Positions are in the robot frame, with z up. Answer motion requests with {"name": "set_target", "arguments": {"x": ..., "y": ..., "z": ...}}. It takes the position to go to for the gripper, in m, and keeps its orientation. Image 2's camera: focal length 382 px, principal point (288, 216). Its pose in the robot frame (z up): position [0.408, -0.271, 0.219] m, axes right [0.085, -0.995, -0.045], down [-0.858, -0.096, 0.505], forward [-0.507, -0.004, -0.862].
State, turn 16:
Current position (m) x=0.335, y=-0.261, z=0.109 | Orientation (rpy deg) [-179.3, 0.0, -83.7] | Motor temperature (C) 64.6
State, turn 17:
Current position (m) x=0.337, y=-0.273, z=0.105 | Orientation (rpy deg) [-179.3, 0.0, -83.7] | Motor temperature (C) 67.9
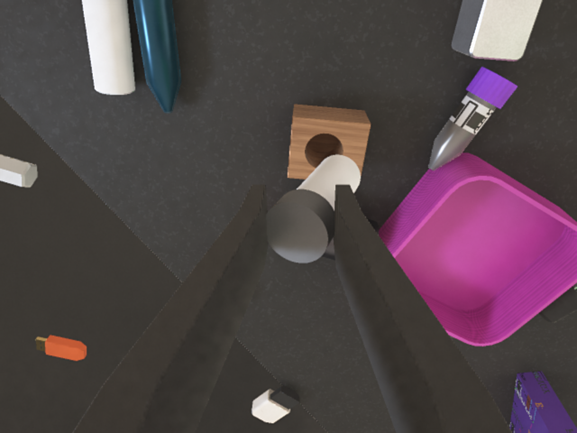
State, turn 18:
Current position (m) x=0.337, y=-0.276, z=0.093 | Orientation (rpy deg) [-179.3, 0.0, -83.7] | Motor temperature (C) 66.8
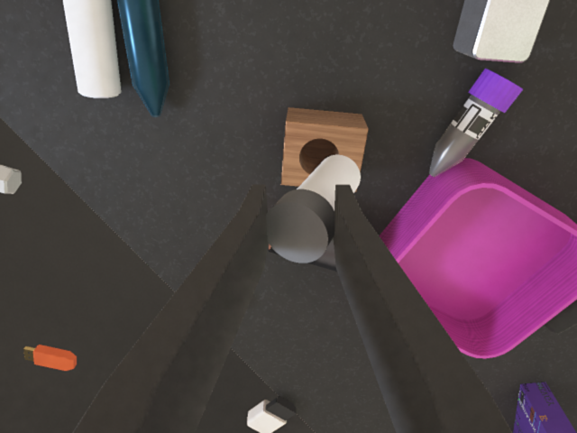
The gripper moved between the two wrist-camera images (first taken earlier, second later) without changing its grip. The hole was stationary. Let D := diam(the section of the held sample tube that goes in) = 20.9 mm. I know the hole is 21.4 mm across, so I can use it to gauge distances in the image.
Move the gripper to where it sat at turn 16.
{"name": "set_target", "arguments": {"x": 0.335, "y": -0.261, "z": 0.109}}
